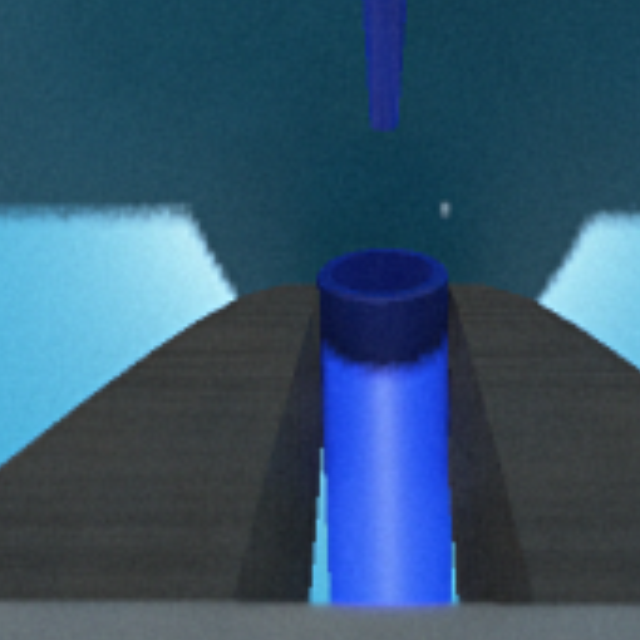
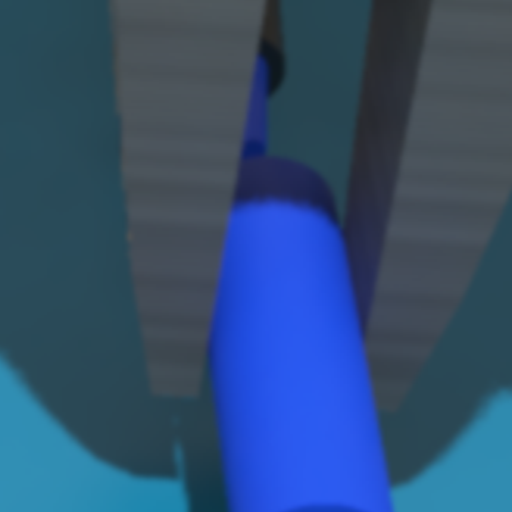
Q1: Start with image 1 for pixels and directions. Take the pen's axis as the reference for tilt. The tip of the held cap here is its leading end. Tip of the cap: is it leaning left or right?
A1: Left.
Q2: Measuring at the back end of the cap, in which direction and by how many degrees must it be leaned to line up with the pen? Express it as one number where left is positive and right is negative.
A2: +2°
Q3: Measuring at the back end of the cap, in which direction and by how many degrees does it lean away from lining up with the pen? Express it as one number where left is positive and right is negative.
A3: -2°
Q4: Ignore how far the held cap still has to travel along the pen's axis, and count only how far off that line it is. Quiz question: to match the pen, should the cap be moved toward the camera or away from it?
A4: Away from it
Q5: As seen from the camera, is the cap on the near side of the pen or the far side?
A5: near
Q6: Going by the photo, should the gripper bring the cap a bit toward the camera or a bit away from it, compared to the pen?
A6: A bit away from the camera, 2.2 mm.
